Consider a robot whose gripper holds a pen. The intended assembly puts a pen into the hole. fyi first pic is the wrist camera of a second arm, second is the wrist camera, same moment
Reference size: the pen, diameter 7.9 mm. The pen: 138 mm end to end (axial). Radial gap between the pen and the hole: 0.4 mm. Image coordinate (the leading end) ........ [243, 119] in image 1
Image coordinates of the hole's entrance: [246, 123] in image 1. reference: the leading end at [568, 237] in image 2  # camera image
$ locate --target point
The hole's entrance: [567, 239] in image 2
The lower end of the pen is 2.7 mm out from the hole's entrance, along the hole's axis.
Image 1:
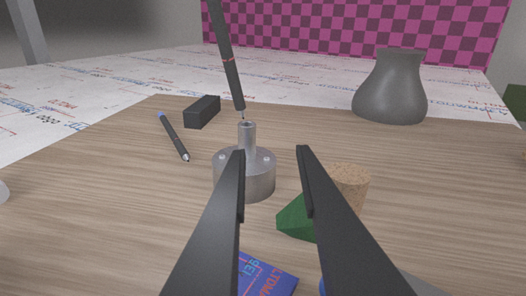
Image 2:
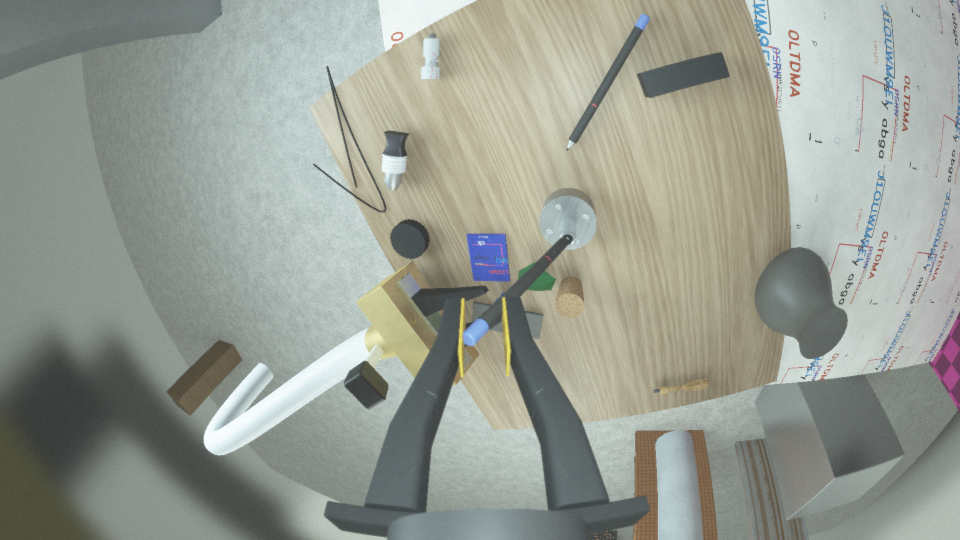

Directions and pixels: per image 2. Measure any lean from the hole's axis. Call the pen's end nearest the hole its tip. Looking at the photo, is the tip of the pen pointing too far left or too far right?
It's pointing too far right.
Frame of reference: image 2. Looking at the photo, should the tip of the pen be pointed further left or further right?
It should be pointed further left.
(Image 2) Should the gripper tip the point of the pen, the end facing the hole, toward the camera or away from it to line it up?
Toward the camera
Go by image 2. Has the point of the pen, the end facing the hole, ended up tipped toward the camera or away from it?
Away from it
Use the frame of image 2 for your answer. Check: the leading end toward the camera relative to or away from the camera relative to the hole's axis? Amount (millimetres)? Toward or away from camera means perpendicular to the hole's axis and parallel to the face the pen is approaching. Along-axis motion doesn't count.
3.1 mm toward
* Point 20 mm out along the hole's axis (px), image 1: [246, 96]
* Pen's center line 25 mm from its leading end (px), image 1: [235, 88]
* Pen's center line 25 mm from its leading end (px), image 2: [556, 249]
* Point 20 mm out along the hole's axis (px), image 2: [566, 251]
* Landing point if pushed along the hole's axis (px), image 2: [568, 236]
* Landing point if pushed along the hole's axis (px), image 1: [243, 122]
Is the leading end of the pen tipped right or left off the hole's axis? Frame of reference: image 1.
Right
